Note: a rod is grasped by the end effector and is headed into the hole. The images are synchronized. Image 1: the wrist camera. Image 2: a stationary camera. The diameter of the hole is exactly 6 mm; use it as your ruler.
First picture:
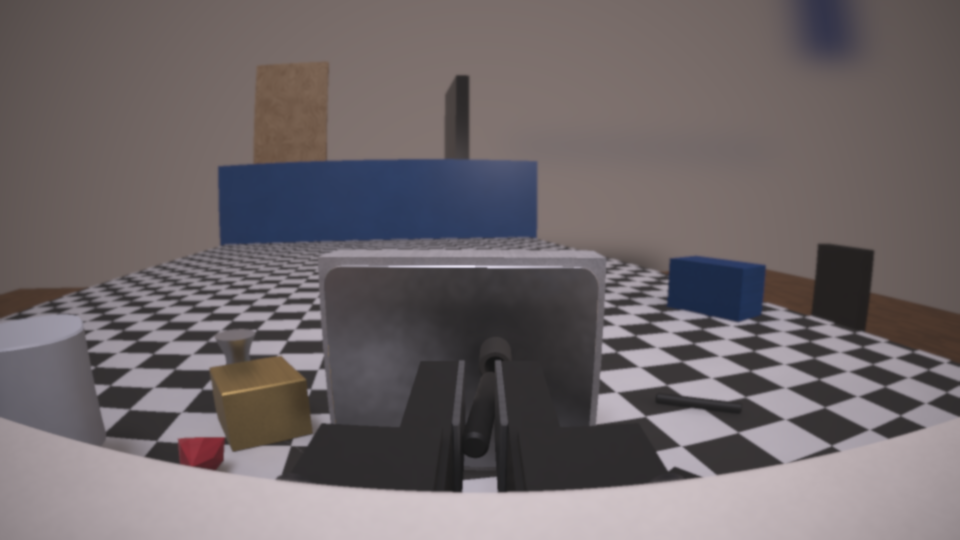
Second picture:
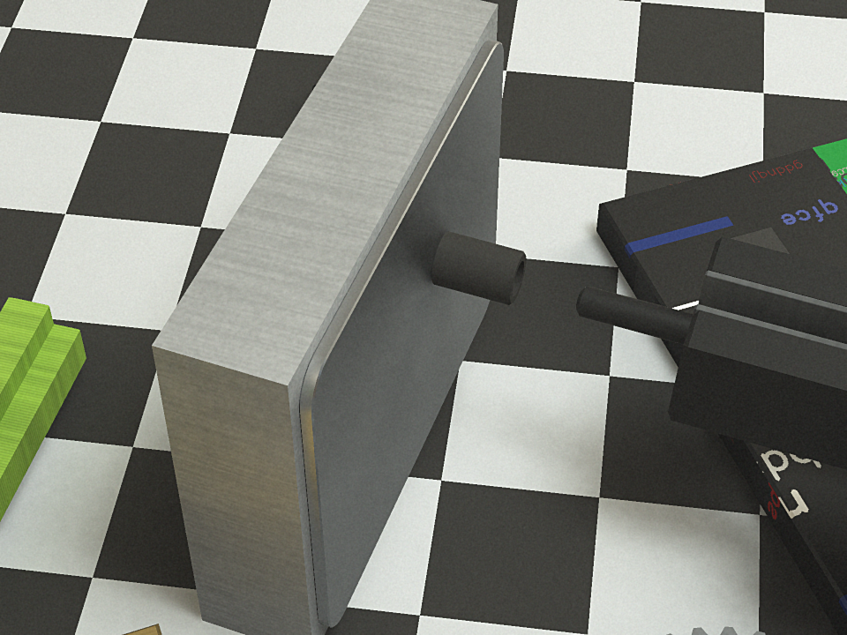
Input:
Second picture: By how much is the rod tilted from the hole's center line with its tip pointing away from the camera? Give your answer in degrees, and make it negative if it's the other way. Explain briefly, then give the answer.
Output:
If it were straight, the rod would be seen about 81° from end-on
It's seen about 76° from end-on
Its rear end leans 81 - 76 = 5° nearer to the camera, so its tip points further from the camera
Answer: 5
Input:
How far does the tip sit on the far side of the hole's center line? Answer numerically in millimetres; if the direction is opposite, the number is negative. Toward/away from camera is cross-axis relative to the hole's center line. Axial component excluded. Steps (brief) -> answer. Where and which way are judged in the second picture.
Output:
The second picture: tip at (580,300), hole at (518,278)
The first picture: tip at (490,380), hole at (495,366)
Let g be the gap along the axis, d the offset away from the second picture's camera, and s the offset downward in the second picture
s ≈ 0.8 mm
In the second picture it looks 10.5 mm out along the axis: 0.98 g + 0.19 d = 10.5
In the first picture it looks -1.1 mm across the axis (right is positive): 0.67 d - 0.75 s = -1.1
Solving: g = 10.9 mm, d = -0.7 mm
Answer: -0.7
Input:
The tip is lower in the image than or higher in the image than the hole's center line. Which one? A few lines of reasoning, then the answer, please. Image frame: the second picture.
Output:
Tip at (580,300), hole at (518,278)
Gap along the axis ≈ 10.9 mm
Pushed straight in, it lands at (516,282)
Its miss has a component of 4.6 px toward the bottom of the picture
Scale that way ≈ 6.14 px/mm
Offset = 4.6 / 6.14 = 0.7 mm
Answer: lower
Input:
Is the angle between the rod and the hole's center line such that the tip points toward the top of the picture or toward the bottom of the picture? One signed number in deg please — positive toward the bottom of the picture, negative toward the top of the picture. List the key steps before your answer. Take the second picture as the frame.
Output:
Tip at (580,300)
10 mm back along its center line: (639,316)
If it were straight, that would be at (640,316)
The difference has a component of 0.2 px toward the top of the picture
At about 6.27 px/mm, that's 0.2 / 6.27 = 0.0 mm
Its rear end leans asin(0.0 / 10) = 0° that way
Answer: 0
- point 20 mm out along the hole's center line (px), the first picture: (495,395)
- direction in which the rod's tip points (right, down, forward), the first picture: [0.09, -0.07, 0.99]
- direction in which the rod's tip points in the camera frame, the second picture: [-0.91, -0.26, 0.32]
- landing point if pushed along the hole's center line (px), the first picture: (491,366)
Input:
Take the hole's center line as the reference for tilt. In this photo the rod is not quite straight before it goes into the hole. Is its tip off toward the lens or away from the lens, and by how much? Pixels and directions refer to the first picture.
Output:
Away from the lens, 4°
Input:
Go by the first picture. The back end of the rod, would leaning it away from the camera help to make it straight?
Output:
Yes
